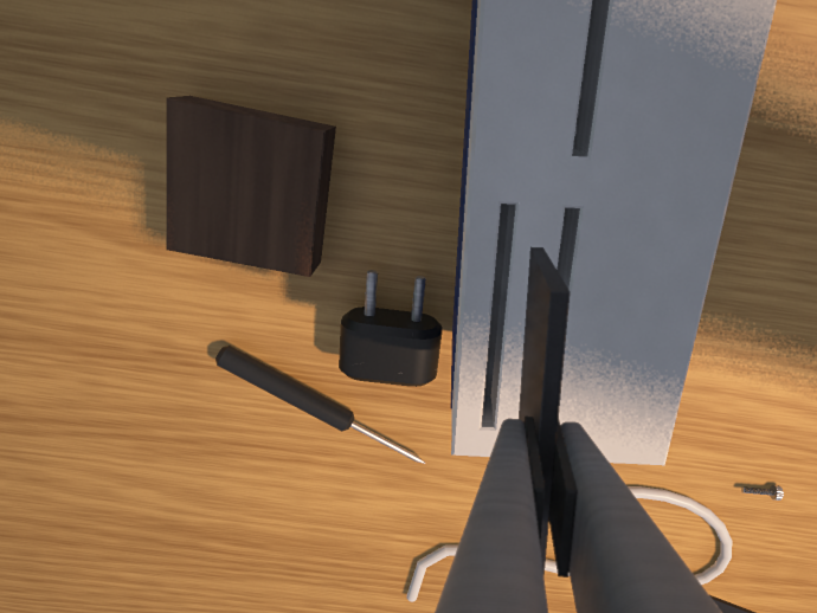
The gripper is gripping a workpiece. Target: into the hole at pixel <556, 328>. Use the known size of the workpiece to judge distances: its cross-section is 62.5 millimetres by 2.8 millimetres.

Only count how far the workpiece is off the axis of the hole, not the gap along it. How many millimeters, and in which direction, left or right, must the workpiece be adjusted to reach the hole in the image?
10.7 mm, right
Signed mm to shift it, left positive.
-10.7 mm
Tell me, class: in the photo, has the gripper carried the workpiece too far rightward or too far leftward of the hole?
It has carried it too far leftward.
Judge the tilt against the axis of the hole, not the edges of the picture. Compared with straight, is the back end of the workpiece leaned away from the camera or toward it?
Toward the camera
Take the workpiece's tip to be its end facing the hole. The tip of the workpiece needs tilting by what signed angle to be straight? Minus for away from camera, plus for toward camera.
+8°
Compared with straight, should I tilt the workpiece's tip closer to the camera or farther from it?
Closer to the camera.
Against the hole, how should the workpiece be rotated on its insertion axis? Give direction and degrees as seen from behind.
Clockwise 2°
